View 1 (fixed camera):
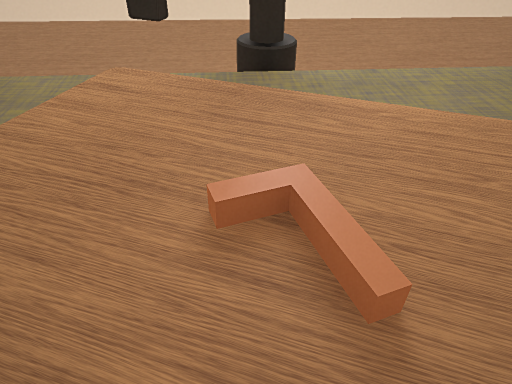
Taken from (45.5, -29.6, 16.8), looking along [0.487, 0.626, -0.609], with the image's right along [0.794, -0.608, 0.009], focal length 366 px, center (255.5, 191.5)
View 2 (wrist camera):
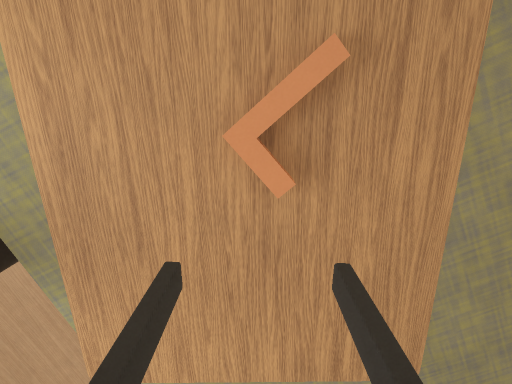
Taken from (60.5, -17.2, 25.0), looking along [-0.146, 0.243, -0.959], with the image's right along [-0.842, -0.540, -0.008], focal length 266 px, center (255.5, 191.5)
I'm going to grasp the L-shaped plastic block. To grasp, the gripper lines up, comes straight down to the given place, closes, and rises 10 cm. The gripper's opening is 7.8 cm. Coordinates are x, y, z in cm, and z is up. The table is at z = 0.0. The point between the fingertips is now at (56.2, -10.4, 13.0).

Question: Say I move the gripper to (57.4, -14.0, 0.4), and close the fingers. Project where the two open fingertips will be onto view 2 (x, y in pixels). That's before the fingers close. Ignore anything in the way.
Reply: (225, 161) and (309, 162)

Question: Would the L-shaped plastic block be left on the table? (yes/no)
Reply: no

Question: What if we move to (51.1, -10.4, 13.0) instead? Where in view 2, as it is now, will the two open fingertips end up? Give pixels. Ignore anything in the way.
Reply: (263, 318) and (406, 319)

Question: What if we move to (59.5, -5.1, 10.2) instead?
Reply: (111, 285) and (230, 286)

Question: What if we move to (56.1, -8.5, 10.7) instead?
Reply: (178, 276) and (304, 277)

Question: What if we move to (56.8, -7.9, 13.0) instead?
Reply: (149, 303) and (294, 304)

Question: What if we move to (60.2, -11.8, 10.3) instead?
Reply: (144, 197) and (278, 198)

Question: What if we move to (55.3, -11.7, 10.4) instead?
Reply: (216, 241) and (345, 242)

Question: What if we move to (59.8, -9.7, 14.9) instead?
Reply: (88, 273) and (266, 274)

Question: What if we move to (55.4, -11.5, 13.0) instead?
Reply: (205, 266) and (357, 267)
